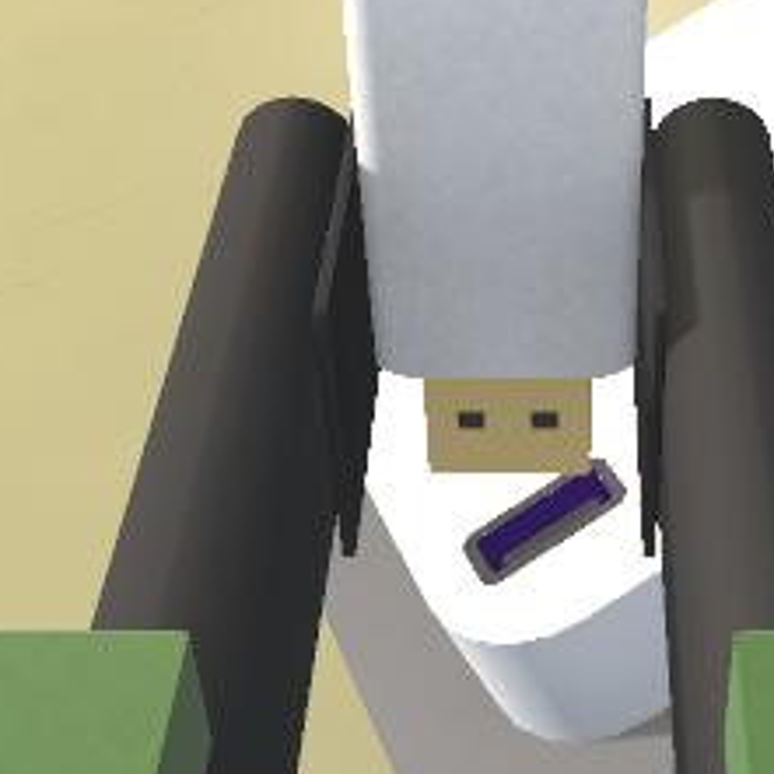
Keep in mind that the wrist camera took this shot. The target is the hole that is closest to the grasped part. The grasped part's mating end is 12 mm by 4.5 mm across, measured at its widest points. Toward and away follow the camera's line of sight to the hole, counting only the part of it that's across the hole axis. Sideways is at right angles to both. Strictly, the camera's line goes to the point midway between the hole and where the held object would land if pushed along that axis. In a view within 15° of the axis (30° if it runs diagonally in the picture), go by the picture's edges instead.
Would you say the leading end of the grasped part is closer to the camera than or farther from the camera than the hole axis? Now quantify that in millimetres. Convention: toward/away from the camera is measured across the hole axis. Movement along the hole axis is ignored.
Closer, 9.0 mm
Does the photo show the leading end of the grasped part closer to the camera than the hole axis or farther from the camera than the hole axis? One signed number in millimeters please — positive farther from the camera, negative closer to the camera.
-9.0
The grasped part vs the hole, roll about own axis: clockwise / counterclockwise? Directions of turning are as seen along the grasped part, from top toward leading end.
Clockwise
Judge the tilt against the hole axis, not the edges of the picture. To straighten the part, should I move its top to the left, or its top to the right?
Top to the left
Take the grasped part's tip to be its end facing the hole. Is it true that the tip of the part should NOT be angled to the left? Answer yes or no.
yes
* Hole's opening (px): (544, 519)
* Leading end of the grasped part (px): (510, 455)
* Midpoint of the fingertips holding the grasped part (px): (506, 216)
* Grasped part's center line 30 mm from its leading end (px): (500, 115)
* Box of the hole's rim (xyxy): [473, 465, 615, 575]
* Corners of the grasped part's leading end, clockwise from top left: (432, 434), (589, 434), (590, 476), (428, 476)
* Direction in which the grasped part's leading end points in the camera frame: [0.00, 0.79, 0.61]
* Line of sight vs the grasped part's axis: 46 deg
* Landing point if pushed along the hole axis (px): (587, 583)
